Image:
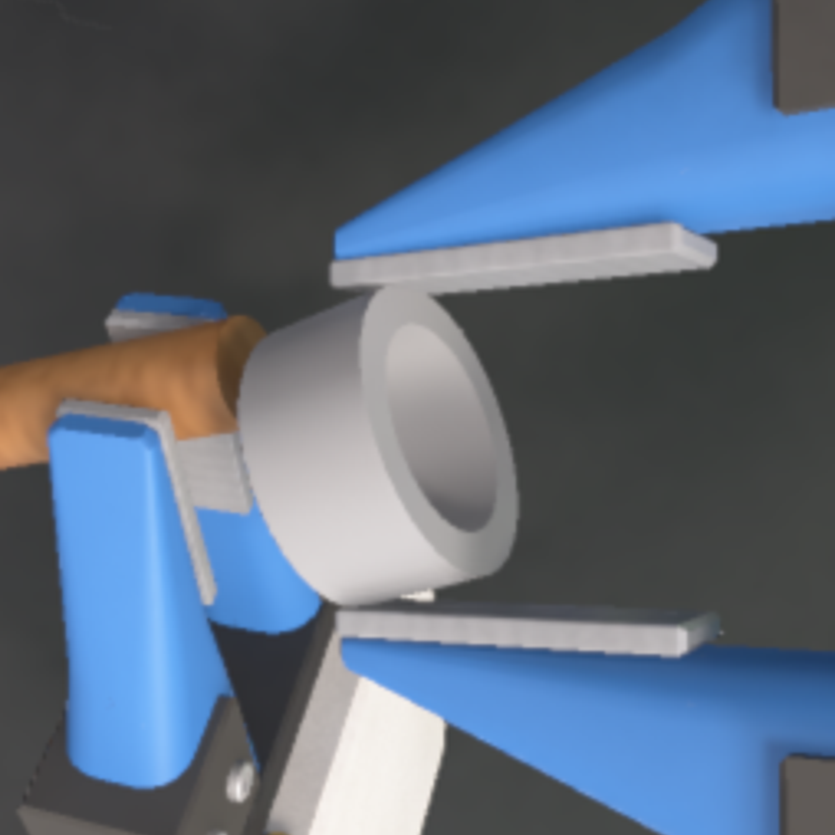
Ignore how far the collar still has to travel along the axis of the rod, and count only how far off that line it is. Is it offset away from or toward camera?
Toward
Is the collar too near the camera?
Yes
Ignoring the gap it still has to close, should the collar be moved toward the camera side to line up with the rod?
No
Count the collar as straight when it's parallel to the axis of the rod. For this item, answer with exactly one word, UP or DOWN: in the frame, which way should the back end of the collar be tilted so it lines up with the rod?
DOWN
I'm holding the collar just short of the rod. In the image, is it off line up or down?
down
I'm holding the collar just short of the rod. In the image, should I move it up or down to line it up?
up
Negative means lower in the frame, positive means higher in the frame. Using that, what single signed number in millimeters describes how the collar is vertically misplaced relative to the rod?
-9 mm
